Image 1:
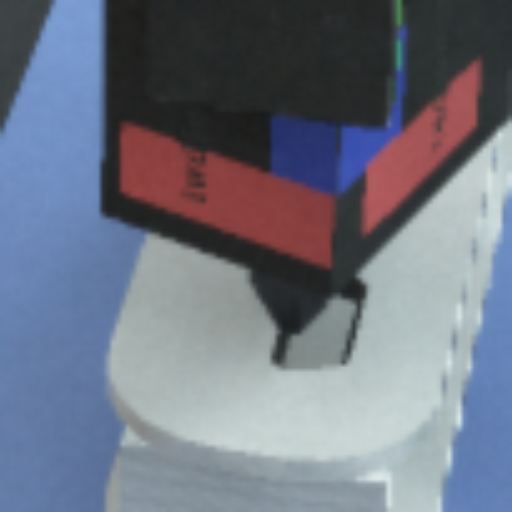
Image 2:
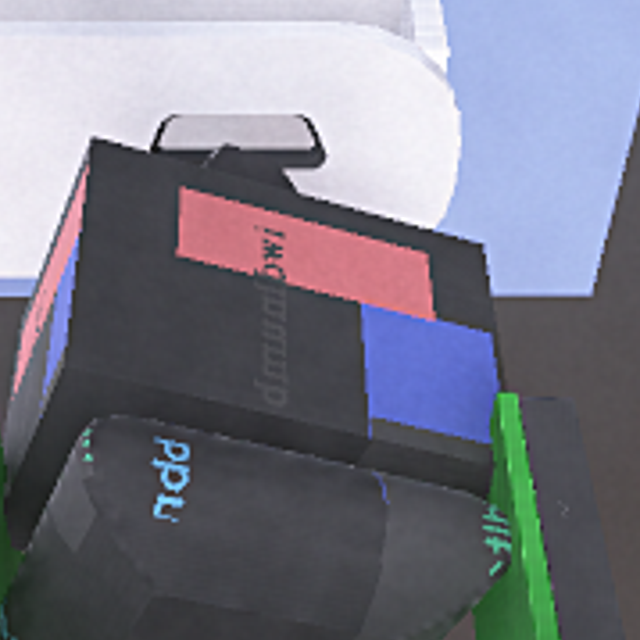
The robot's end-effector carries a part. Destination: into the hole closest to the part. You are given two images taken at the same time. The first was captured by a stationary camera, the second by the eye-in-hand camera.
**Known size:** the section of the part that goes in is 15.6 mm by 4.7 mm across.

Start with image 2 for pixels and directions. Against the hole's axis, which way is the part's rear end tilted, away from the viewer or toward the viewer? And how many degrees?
1° away
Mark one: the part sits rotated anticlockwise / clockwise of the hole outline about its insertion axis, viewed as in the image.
clockwise
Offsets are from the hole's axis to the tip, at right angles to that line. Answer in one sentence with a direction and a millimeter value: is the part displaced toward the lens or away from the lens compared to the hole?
It is displaced 1.5 mm away from the lens.
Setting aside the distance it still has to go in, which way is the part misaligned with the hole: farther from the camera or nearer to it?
Farther
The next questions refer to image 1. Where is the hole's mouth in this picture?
(321, 318)
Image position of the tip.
(304, 316)
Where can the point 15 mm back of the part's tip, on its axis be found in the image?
(309, 187)
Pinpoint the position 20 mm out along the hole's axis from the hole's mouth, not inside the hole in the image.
(330, 146)
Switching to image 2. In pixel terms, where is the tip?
(246, 157)
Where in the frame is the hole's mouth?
(236, 142)
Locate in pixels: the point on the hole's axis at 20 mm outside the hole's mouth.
(236, 284)
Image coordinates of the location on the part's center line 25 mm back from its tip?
(245, 343)
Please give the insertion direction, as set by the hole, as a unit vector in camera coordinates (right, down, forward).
[0.00, -0.72, 0.70]
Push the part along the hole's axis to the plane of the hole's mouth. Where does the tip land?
(246, 154)
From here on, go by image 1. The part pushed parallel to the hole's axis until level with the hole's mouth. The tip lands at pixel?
(304, 321)
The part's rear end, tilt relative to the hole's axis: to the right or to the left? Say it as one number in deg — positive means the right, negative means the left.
-1
